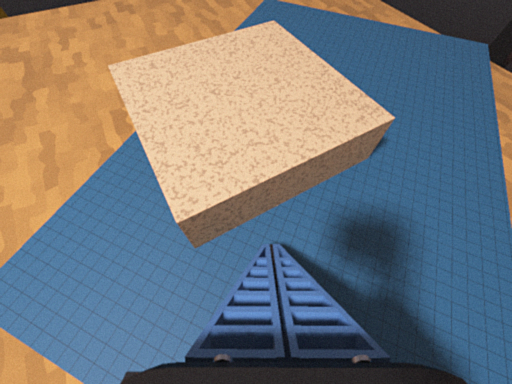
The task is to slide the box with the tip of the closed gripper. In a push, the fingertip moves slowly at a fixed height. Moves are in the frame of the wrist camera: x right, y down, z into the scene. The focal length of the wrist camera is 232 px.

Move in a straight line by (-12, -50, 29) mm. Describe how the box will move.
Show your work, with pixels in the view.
The push goes from (270, 252) to (249, 169).
In the view, it goes mostly up.
The center of mass is at (241, 113). Projected to the push's height, it's at (242, 122).
The push's line passes through the center of mass.
Pushing up, through the center of mass, slides it with almost no turn.
Answer: It slides along with almost no turn.
